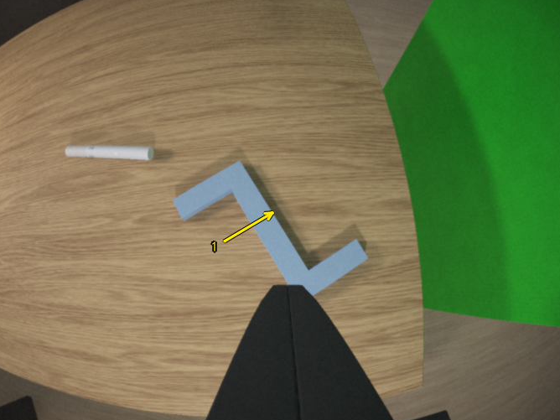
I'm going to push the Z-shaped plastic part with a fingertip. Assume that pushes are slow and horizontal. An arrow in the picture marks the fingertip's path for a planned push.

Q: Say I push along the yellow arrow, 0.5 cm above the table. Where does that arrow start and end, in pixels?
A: From [224, 241] to [272, 212]

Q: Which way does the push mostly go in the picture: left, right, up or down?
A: right

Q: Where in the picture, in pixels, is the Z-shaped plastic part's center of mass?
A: [268, 229]

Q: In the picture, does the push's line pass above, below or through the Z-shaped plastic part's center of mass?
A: Above it

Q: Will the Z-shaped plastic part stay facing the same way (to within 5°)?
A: No
